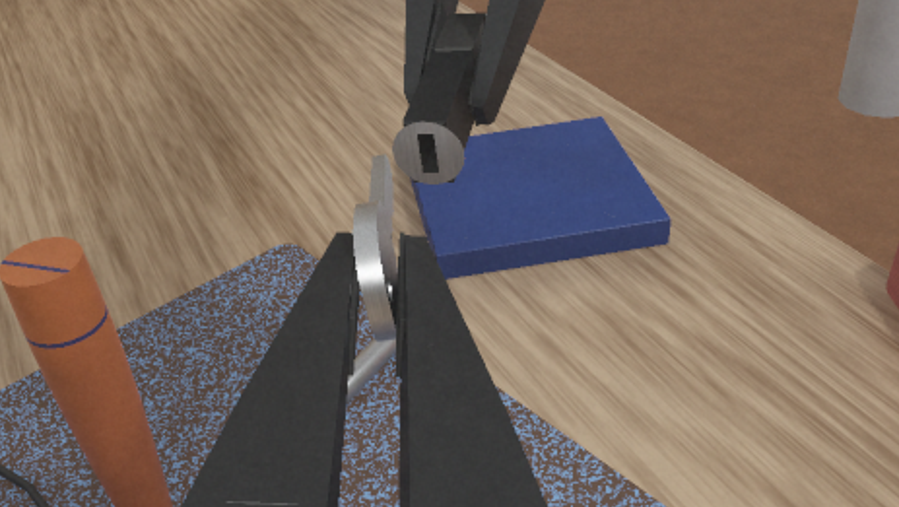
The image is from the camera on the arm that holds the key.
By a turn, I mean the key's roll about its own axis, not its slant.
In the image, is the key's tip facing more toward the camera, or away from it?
Away

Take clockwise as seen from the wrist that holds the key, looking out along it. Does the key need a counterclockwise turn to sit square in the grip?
No

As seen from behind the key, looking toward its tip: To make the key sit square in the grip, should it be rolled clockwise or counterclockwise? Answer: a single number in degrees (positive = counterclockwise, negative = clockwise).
-14

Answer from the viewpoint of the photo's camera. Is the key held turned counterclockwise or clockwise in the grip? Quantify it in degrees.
14° counterclockwise
